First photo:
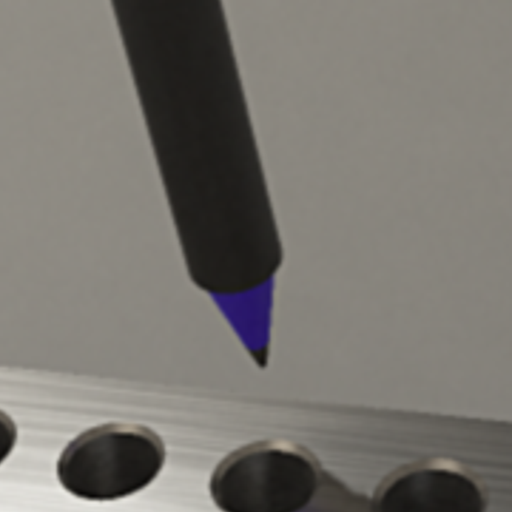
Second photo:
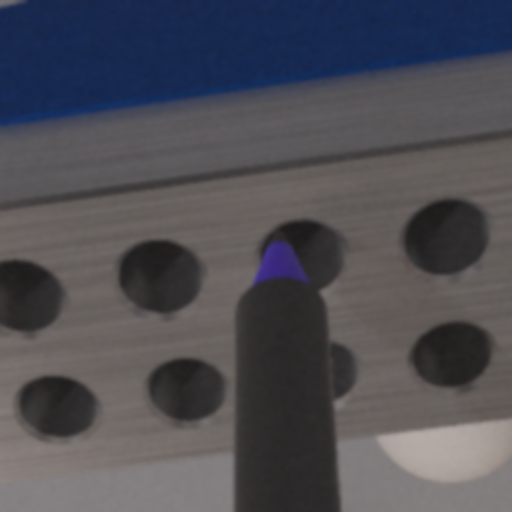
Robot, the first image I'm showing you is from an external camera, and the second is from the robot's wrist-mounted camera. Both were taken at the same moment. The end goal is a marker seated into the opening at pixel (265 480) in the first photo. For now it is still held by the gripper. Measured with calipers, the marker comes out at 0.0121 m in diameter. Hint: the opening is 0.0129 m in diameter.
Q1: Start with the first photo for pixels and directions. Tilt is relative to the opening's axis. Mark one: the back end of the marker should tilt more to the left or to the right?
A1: right
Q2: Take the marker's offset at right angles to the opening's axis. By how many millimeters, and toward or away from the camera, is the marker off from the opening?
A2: 11.1 mm away from the camera.
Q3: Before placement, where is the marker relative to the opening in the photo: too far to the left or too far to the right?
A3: It's too far to the right.
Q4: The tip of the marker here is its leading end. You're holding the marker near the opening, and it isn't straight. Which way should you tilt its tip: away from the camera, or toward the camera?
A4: toward
